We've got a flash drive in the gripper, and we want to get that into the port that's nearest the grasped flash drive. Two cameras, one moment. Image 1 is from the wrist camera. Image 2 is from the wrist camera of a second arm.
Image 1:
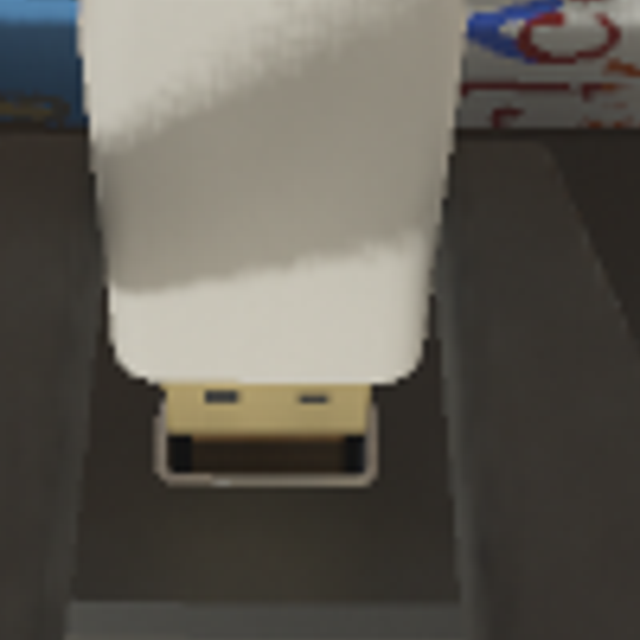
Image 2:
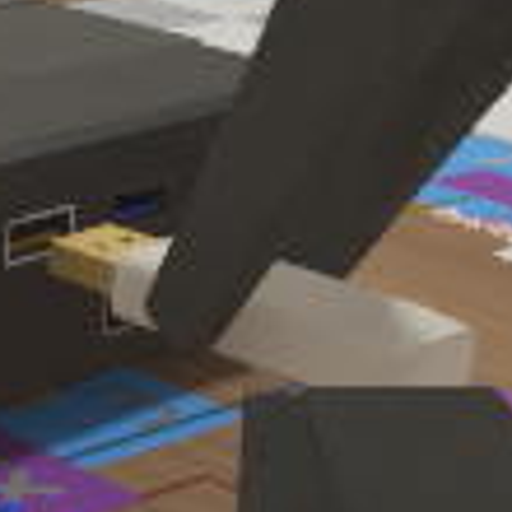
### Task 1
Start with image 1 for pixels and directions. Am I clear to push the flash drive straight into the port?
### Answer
Yes. It's lined up and straight, so guide it straight in.
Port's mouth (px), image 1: [267, 440]
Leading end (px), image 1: [267, 400]
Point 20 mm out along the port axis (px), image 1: [268, 308]
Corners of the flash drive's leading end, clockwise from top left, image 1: [169, 365], [366, 368], [367, 434], [167, 432]
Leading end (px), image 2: [78, 248]
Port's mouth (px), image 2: [39, 235]
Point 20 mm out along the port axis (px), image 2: [160, 276]
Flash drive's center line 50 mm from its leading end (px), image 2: [414, 362]
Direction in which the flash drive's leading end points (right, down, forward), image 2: [-0.71, -0.14, 0.69]
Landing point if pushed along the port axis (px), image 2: [39, 235]
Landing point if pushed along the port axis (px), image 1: [267, 441]
